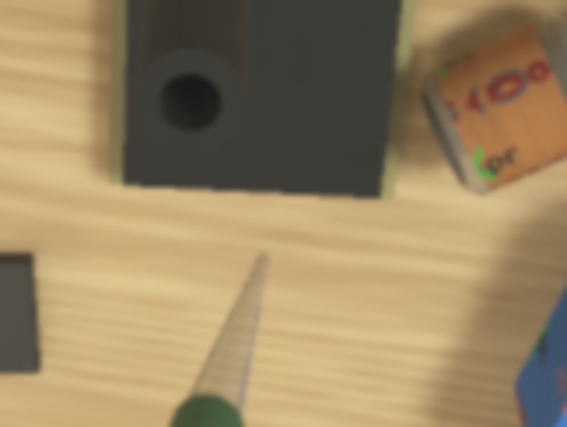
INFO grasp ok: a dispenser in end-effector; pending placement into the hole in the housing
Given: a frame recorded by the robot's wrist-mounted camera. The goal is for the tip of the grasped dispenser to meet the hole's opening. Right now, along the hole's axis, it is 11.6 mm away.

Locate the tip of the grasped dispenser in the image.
(264, 257)

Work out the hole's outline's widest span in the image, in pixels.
64 px

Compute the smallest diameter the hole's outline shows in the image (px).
58 px

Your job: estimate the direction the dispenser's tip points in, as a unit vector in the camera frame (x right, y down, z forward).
[0.18, -0.42, 0.89]

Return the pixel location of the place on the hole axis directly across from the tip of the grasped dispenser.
(187, 142)

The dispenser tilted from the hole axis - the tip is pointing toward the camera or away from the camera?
away

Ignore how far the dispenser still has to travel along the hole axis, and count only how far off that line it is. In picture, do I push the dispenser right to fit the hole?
No

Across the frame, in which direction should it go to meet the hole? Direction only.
left

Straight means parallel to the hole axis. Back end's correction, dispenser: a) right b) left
a

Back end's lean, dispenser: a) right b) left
b

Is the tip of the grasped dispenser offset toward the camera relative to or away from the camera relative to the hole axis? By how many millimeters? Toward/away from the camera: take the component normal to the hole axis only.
away, 16.0 mm

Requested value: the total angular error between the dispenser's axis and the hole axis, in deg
10 degrees
